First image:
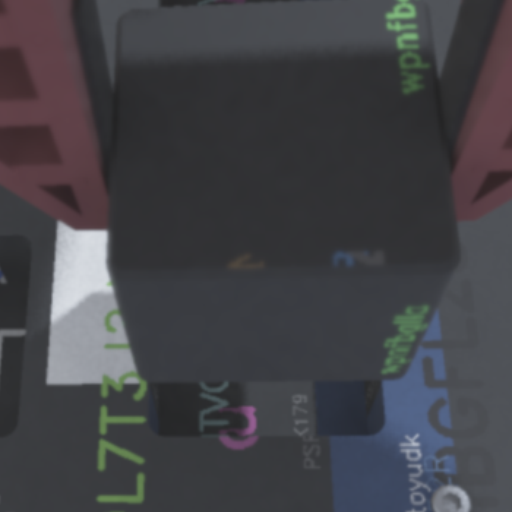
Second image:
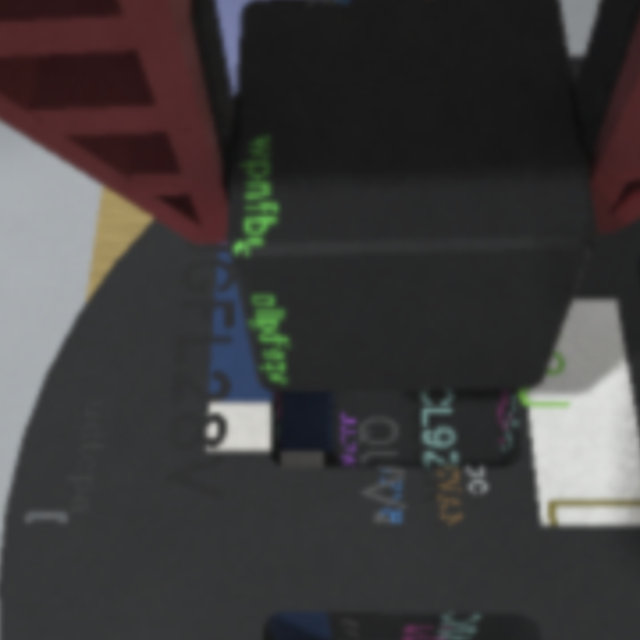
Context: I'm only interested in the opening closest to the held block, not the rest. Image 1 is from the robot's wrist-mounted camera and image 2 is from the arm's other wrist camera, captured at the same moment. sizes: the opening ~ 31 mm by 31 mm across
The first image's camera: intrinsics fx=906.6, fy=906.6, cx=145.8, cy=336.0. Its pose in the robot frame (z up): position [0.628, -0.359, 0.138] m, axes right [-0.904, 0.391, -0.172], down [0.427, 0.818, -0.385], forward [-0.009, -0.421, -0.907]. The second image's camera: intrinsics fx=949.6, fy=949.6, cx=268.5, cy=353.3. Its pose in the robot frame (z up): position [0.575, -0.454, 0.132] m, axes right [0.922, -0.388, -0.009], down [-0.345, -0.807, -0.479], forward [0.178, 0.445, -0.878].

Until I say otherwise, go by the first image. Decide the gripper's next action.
It's lined up and straight, so slide it straight in.
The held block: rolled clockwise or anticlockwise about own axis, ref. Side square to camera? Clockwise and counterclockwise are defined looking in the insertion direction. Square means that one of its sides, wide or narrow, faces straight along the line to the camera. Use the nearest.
anticlockwise
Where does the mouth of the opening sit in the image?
(262,327)
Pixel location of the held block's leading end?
(266,263)
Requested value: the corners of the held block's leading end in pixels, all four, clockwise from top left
(148,164), (382,156), (402,376), (142,379)
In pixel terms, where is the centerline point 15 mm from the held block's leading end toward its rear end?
(271,195)
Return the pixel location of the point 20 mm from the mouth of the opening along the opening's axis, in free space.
(267,259)
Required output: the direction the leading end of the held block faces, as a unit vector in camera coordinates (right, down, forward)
[0.09, 0.39, 0.92]
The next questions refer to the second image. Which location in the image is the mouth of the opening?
(390,356)
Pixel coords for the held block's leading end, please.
(394,272)
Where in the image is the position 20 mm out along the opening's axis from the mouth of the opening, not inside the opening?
(394,270)
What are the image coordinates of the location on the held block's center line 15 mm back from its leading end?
(398,189)
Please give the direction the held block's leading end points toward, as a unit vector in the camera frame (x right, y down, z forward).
[0.09, 0.47, 0.88]
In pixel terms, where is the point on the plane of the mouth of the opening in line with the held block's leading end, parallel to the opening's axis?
(390,355)
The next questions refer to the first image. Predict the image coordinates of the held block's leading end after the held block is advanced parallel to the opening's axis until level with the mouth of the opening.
(262,328)
